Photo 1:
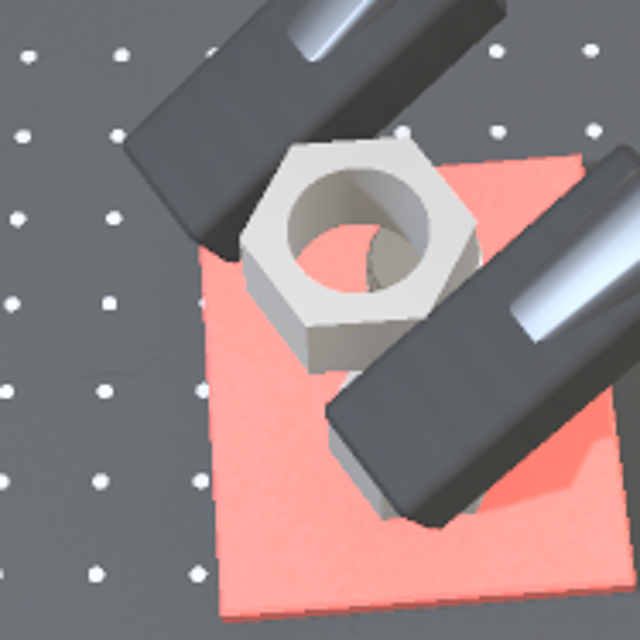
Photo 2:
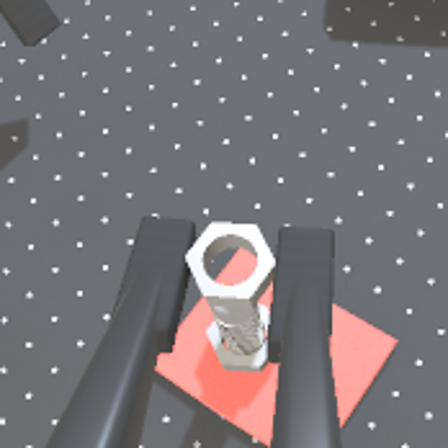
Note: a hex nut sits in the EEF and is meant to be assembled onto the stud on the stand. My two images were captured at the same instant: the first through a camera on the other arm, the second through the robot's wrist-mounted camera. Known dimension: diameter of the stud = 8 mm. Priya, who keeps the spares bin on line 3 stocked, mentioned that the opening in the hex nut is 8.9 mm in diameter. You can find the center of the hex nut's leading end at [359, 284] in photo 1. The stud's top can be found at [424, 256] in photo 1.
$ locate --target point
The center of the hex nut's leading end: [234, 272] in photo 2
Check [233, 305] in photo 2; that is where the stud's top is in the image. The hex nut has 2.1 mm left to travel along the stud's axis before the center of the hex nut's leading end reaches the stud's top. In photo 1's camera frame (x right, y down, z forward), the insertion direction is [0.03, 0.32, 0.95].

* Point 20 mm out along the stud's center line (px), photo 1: [427, 76]
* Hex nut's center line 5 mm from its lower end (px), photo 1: [358, 244]
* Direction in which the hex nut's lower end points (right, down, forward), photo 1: [0.02, 0.31, 0.95]
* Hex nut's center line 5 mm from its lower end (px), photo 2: [231, 263]
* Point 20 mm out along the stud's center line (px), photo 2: [222, 270]
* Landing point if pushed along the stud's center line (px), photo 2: [235, 275]
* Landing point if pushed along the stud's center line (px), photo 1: [360, 300]
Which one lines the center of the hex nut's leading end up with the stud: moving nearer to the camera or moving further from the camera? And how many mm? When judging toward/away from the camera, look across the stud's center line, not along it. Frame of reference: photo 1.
Further, 3.2 mm
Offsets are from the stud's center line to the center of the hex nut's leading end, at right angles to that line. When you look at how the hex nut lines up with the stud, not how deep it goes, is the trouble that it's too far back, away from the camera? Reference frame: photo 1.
No
